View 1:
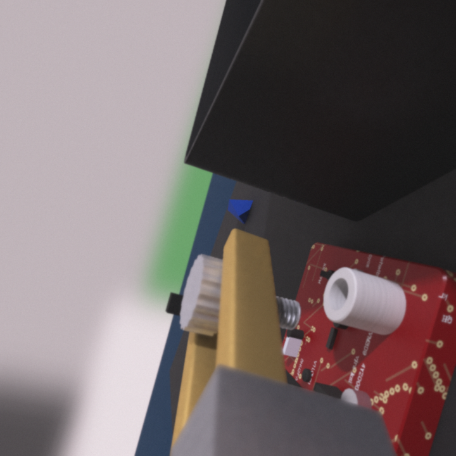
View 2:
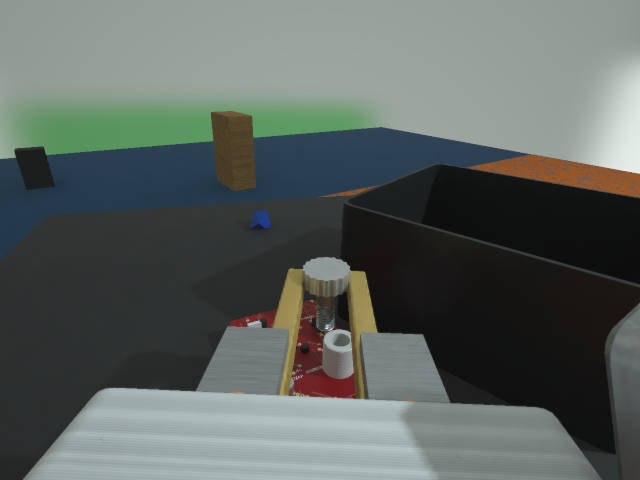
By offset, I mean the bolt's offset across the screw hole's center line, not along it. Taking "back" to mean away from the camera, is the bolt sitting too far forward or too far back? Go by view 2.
too far forward
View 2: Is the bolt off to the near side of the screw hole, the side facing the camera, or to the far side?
near
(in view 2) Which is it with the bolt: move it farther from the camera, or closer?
Move it farther from the camera, 5.4 mm.
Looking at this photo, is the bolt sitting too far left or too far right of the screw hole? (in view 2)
It's sitting too far left.
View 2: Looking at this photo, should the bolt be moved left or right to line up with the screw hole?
It should be moved right.
